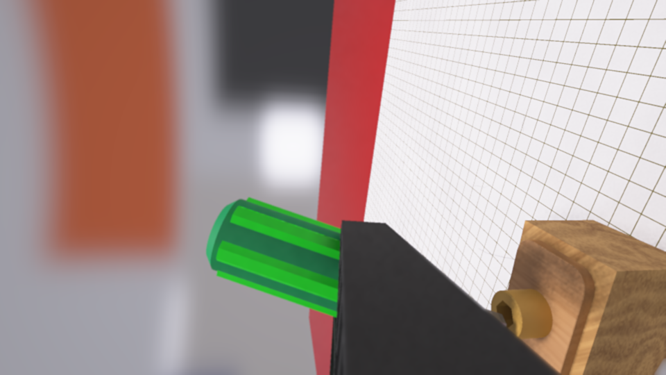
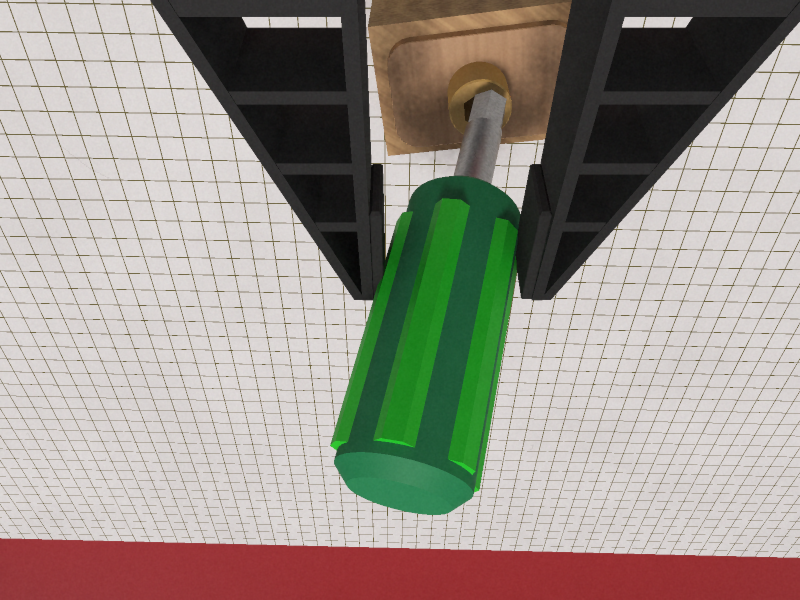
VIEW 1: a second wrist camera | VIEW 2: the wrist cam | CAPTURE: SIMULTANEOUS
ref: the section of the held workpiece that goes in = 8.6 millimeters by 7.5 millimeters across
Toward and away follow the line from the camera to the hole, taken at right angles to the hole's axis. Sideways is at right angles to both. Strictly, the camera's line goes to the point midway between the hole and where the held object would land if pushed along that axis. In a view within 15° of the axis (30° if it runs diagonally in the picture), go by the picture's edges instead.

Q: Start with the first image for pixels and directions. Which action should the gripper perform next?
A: Tilt the held workpiece's tail end 21° down in the image and 3° towards the camera, pivoting on its tip. Turn it 7° counterclockwise, as seen from its tail end. Move the held workpiece 4 mm up in the image and 1 mm away from the camera. Then push it straight in.
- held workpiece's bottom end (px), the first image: (500, 327)
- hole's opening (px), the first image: (504, 314)
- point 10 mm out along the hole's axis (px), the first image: (477, 316)
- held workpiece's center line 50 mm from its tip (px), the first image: (353, 277)
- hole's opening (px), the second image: (480, 110)
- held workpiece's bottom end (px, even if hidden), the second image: (490, 102)
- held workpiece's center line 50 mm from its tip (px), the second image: (451, 271)
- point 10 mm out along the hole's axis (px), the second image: (483, 129)
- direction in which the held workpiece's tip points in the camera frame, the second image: [0.23, -0.84, 0.50]
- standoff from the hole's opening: 4 mm
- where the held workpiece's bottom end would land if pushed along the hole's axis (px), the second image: (489, 96)
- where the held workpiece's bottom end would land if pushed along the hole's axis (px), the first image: (509, 327)
